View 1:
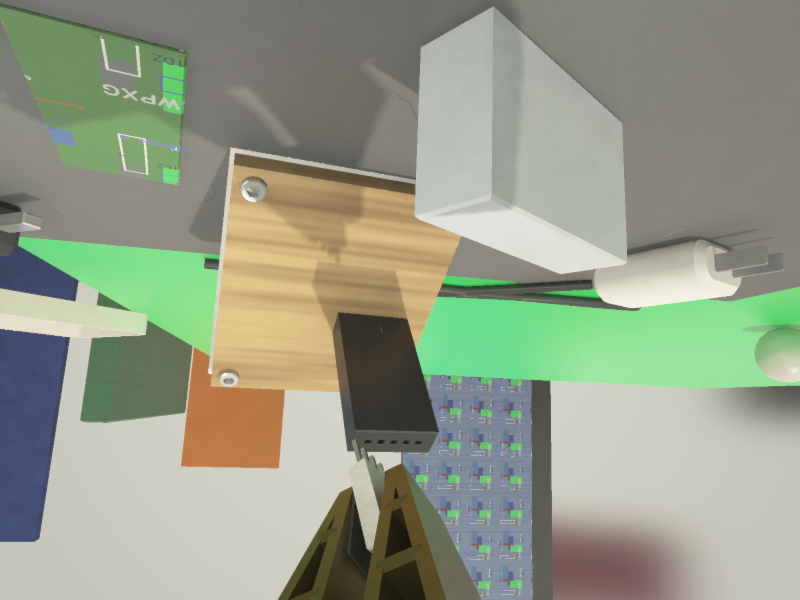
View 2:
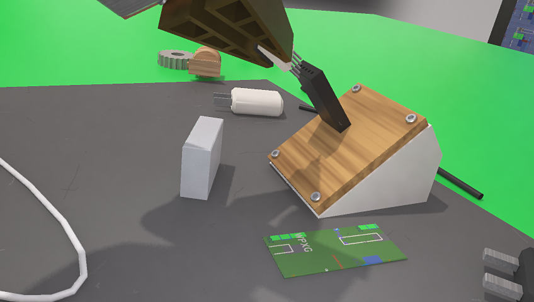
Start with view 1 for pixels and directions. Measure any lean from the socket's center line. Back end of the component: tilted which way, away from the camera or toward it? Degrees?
Toward the camera, 13°
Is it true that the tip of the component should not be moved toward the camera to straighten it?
No
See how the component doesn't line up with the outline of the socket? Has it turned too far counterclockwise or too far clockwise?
clockwise
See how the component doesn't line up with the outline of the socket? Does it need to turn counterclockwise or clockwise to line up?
counterclockwise
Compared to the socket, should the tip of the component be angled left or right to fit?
Right.
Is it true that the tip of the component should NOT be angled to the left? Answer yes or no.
yes
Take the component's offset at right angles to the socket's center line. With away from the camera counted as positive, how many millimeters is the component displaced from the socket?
-8.1 mm
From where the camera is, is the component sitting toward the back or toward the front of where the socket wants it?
front
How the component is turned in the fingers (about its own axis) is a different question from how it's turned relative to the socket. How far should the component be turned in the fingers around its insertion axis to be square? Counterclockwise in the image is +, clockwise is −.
-3°
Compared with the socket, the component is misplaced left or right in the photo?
Left
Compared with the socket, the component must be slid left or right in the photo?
Right
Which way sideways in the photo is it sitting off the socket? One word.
left
